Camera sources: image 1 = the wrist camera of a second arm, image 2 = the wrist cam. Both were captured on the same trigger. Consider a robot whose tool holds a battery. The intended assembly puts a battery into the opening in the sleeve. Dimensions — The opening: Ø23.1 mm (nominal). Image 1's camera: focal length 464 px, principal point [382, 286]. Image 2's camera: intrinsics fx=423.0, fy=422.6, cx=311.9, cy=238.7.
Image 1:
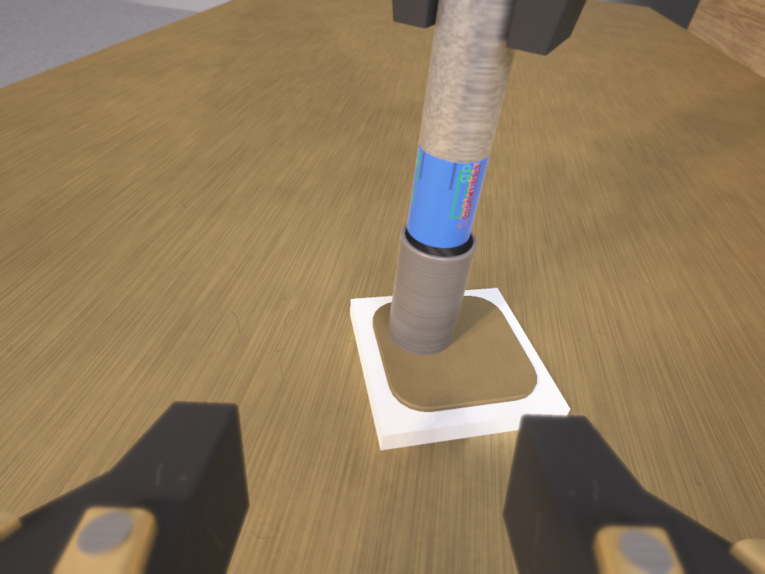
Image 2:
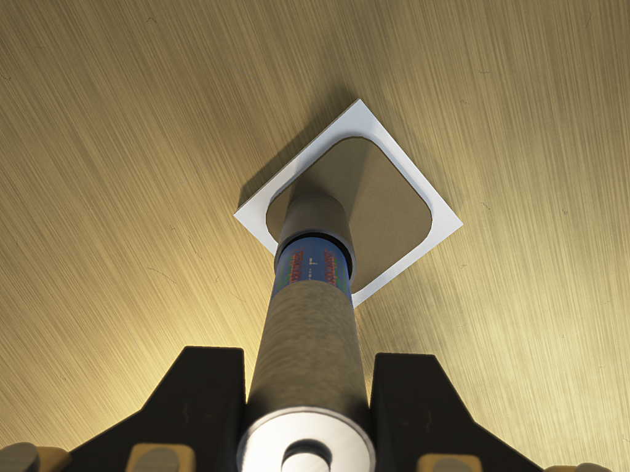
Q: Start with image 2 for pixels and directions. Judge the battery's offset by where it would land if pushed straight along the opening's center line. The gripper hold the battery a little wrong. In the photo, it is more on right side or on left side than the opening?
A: Left side
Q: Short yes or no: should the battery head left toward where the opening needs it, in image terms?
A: No
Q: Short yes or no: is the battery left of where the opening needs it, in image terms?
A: Yes
